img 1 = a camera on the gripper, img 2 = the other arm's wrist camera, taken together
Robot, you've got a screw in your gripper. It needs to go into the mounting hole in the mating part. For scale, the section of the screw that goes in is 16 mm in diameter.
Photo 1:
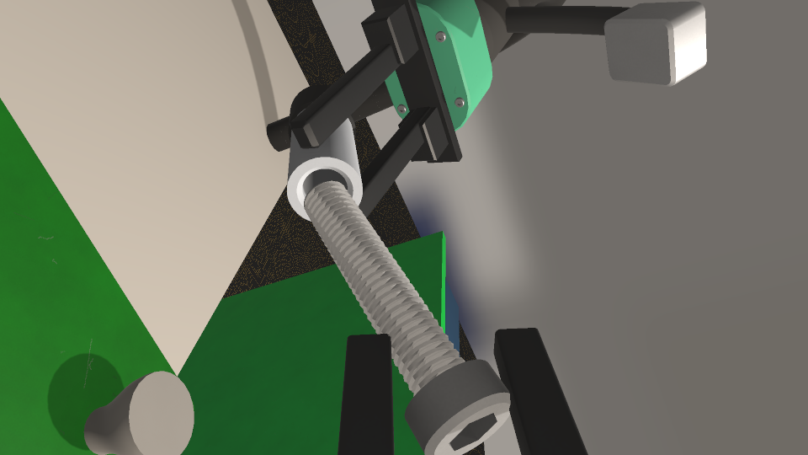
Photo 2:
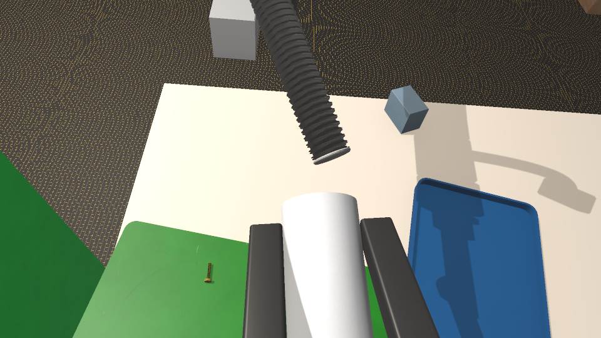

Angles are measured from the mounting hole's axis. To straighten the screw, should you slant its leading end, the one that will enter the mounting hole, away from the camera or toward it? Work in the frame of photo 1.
away
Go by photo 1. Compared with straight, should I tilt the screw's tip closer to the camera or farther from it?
Farther from the camera.
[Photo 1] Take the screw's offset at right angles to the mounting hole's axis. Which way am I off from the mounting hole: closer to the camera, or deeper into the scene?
Closer to the camera.
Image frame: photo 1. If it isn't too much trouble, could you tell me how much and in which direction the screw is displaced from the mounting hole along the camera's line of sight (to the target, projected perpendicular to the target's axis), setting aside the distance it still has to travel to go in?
7 mm toward the camera
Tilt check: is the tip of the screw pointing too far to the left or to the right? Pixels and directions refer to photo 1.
left
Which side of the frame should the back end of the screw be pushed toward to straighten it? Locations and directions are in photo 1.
Left
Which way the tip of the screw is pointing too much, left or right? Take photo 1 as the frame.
It points too much to the left.
